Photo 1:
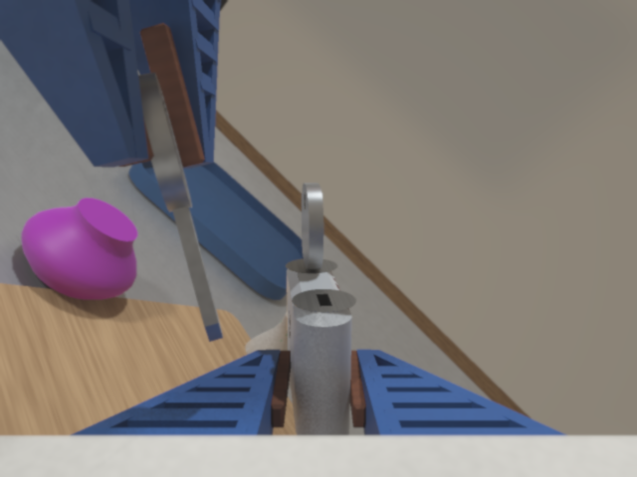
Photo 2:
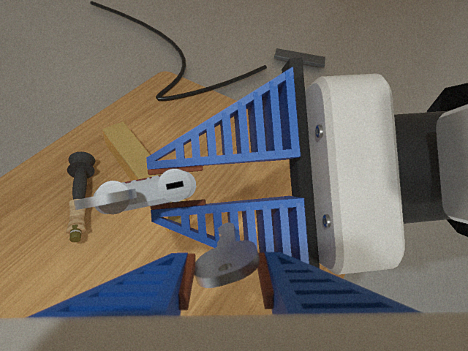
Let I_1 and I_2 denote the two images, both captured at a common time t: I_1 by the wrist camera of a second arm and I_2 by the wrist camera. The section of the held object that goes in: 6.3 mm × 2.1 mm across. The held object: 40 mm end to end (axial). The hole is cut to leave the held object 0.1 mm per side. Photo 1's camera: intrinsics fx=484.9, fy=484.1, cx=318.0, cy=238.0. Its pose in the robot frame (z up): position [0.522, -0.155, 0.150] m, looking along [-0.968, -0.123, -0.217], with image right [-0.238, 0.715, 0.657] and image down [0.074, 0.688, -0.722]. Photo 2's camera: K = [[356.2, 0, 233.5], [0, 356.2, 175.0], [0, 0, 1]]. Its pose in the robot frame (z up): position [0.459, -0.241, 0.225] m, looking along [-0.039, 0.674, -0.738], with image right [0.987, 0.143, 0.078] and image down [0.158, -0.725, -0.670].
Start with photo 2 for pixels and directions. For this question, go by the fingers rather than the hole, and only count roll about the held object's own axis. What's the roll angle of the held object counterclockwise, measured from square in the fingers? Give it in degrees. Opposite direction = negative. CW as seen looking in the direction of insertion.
18
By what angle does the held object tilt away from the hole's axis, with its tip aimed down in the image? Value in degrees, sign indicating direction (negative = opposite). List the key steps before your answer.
Tip at (226, 225)
30 mm back along its center line: (226, 262)
If it were straight, that would be at (236, 238)
The difference has a component of 24.6 px down in the image
At about 3.41 px/mm, that's 24.6 / 3.41 = 7.2 mm
Its tail end leans asin(7.2 / 30) = 14° that way, so its tip points up in the image
Answer: -14
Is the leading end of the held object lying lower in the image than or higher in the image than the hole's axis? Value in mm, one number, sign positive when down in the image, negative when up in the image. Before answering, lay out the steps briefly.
Tip at (226, 225), hole at (174, 185)
Gap along the axis ≈ 0.5 mm
Pushed straight in, it lands at (226, 225)
Its miss has a component of 40.7 px down in the image
Scale that way ≈ 2.66 px/mm
Offset = 40.7 / 2.66 = 15.3 mm
Answer: 15.3
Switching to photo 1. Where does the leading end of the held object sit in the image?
(216, 338)
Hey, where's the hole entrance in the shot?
(324, 300)
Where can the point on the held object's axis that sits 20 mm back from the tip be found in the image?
(182, 212)
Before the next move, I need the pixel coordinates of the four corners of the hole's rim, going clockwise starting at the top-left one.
(316, 294), (327, 293), (332, 306), (319, 306)
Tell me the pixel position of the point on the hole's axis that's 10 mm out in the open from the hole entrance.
(324, 249)
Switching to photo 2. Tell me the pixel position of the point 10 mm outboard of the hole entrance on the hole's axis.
(173, 185)
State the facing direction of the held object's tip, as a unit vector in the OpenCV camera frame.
[-0.02, -0.22, 0.97]
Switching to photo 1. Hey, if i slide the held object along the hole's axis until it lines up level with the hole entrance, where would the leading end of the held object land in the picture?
(216, 341)
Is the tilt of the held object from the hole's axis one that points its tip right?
yes
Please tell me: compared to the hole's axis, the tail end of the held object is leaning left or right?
left
